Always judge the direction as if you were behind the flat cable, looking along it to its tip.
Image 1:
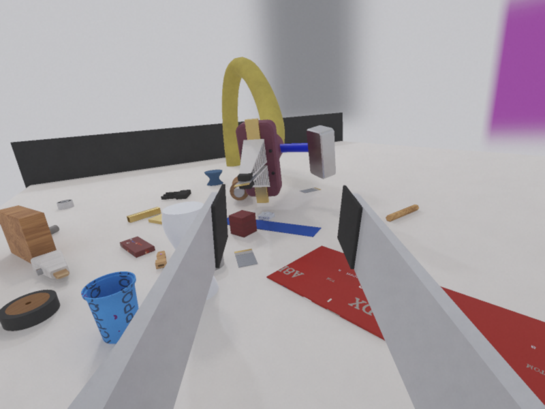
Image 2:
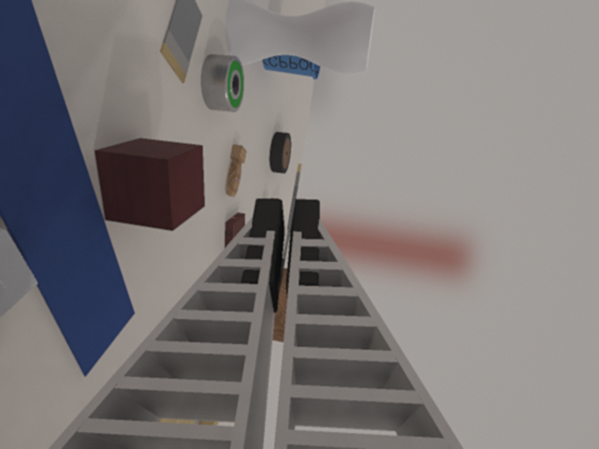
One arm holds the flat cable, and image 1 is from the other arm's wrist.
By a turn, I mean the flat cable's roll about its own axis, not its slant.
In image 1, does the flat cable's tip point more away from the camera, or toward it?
toward
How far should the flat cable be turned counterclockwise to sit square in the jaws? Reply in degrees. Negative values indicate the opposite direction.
9
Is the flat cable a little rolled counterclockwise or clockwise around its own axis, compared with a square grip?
clockwise
